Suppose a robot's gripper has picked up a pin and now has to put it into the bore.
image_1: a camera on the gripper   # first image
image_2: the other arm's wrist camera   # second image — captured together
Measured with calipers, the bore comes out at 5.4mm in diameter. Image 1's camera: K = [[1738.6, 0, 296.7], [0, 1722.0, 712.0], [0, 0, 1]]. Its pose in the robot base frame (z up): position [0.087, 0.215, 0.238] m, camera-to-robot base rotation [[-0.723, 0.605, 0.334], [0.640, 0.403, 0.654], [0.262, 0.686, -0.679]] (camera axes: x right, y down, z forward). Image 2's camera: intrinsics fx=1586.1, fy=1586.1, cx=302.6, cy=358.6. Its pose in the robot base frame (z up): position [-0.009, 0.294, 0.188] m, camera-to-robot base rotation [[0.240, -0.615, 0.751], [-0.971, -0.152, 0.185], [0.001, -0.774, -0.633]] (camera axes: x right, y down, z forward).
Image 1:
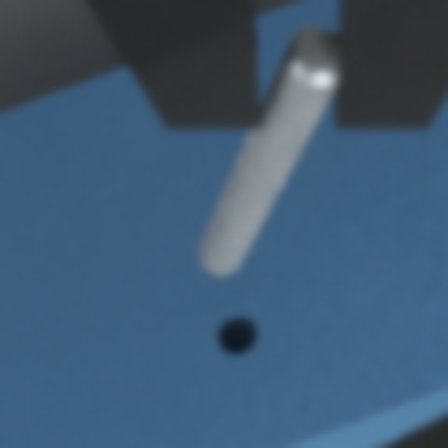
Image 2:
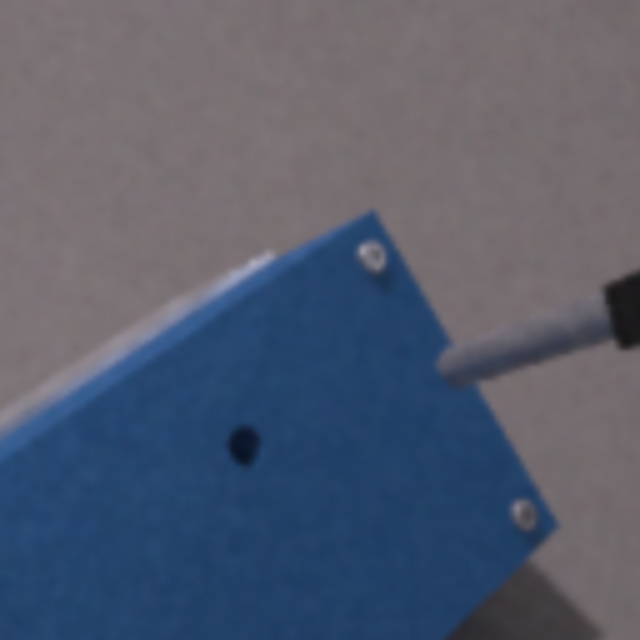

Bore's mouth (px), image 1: (236,333)
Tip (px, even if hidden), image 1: (219,255)
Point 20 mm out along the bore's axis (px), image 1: (230,296)
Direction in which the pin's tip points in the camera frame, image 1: [-0.18, 0.02, 0.98]
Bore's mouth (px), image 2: (246,446)
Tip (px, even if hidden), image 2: (453,368)
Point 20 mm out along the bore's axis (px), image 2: (334,418)
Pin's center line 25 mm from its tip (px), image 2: (583,324)
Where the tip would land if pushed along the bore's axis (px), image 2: (246,438)
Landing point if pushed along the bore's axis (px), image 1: (234,342)
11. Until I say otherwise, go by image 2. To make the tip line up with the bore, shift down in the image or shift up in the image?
Down
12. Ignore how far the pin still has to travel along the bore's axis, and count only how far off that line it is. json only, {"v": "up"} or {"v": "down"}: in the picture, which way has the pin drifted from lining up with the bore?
{"v": "up"}
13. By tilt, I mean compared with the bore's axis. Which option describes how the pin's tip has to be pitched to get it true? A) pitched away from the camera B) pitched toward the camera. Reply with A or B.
B
